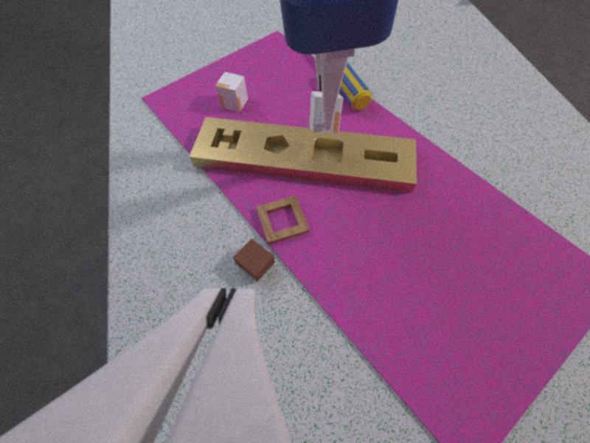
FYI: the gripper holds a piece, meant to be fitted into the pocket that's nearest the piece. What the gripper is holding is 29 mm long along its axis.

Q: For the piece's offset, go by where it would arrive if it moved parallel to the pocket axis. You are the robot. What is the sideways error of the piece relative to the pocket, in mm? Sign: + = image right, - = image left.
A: -5.8 mm

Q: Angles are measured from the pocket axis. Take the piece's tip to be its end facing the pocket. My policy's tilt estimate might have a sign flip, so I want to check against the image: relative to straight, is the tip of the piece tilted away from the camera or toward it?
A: The tip is tilted toward the camera.

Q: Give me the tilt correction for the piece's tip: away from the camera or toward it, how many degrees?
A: Away from the camera, 29°
